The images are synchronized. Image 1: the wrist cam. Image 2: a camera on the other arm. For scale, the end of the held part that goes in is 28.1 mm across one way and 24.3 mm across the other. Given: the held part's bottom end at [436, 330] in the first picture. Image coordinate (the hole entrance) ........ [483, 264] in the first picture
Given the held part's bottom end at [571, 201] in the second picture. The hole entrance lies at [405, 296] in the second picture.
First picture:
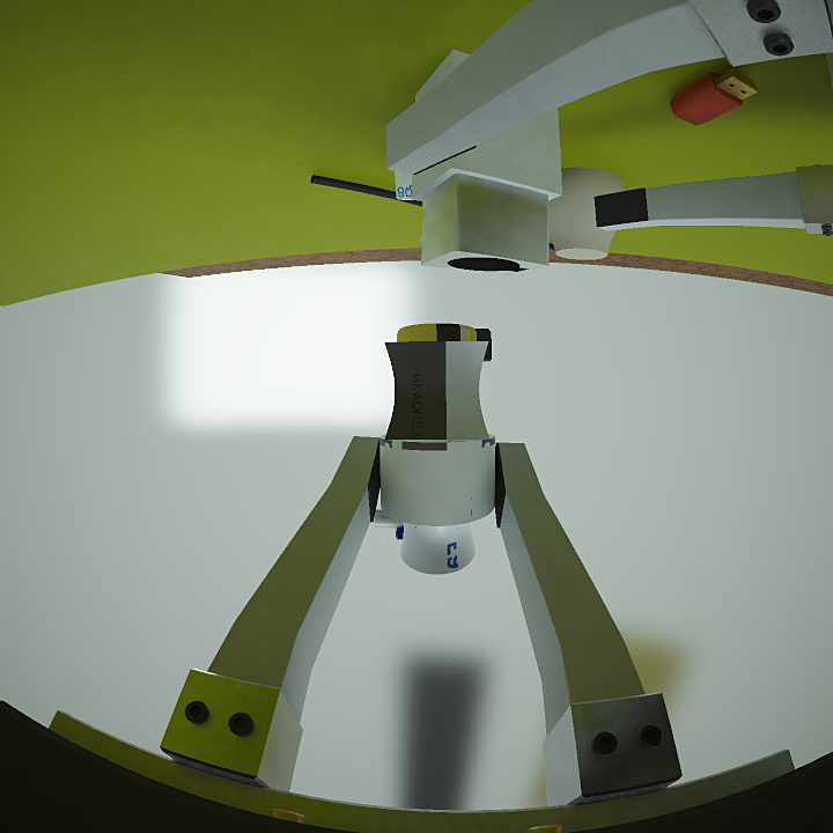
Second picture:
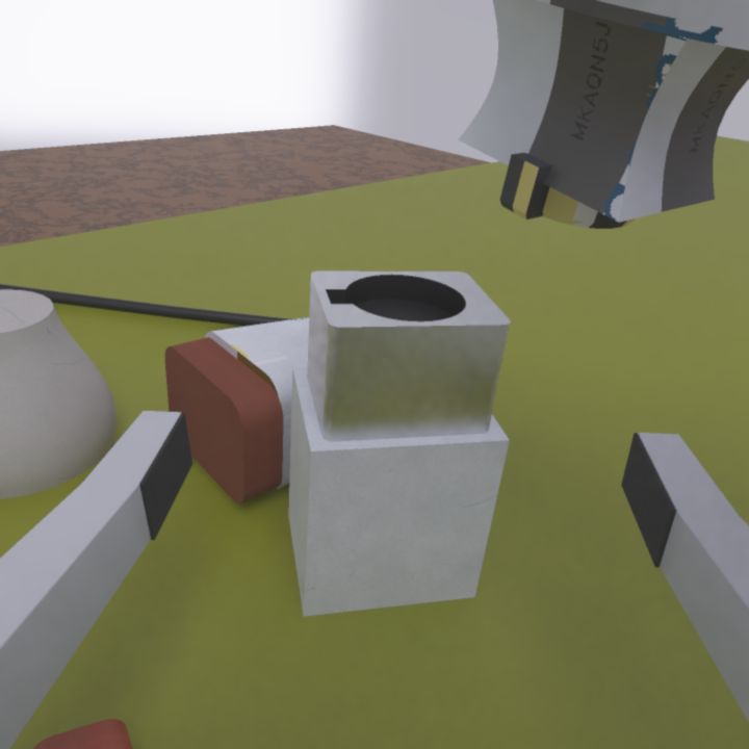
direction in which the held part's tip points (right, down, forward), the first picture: [-0.01, -1.00, 0.01]
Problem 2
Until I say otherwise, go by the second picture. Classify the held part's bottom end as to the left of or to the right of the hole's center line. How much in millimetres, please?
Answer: 29.2 mm right
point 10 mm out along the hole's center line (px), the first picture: [483, 291]
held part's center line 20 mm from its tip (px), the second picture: [607, 87]
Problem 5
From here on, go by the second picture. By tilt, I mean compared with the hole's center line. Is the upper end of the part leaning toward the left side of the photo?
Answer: No
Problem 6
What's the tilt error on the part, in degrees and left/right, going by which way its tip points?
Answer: 4° left
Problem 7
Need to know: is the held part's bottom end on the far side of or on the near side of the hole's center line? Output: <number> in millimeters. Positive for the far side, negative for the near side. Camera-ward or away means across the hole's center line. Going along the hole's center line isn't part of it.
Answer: -5.5
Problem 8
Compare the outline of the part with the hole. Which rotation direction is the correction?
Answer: Clockwise
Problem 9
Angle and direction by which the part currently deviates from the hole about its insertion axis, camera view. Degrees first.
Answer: 24° counterclockwise
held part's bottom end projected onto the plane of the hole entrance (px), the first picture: [439, 247]
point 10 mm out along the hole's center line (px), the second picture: [410, 251]
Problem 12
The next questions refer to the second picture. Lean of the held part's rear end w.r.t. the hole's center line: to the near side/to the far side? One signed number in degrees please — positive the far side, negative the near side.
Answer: -7
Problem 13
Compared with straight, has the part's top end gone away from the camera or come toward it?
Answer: Toward
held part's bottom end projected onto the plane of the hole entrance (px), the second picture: [542, 327]
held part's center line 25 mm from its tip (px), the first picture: [437, 413]
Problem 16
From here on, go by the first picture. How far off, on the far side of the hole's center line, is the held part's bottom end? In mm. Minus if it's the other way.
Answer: -25.8
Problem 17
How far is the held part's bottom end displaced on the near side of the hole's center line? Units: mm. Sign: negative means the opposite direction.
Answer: +25.8
